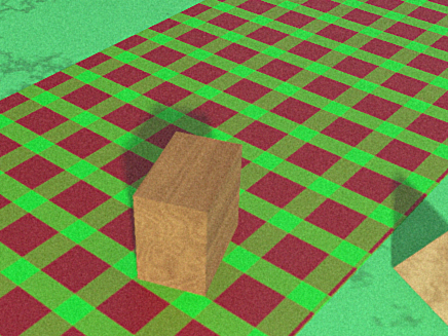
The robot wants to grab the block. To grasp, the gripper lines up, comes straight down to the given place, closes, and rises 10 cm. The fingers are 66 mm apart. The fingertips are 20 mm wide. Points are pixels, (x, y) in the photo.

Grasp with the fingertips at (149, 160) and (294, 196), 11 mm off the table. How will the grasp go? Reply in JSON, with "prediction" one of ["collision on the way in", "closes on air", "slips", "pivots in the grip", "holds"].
{"prediction": "closes on air"}
